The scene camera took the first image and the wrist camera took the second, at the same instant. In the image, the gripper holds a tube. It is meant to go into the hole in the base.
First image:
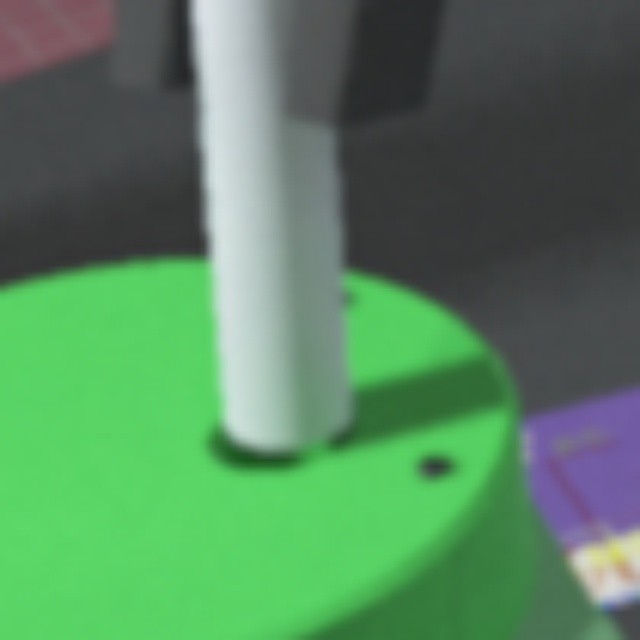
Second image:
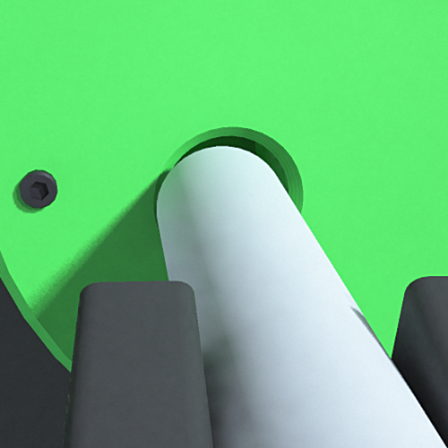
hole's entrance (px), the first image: (280, 433)
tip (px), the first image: (289, 414)
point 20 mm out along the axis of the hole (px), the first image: (257, 279)
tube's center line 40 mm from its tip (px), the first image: (267, 104)
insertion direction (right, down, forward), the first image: [0.08, 0.93, 0.37]
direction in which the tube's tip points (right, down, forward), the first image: [0.00, 0.92, 0.39]
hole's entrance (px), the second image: (228, 200)
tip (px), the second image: (220, 208)
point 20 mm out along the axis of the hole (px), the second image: (271, 262)
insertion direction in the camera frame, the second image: [-0.10, -0.23, 0.97]
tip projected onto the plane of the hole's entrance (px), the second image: (215, 201)
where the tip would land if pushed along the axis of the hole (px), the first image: (292, 435)
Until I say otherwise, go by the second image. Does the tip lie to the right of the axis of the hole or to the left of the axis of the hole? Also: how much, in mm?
left, 1.5 mm
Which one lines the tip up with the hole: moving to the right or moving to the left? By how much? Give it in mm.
right, 1.5 mm
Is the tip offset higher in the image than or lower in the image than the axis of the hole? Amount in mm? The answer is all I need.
0.0 mm
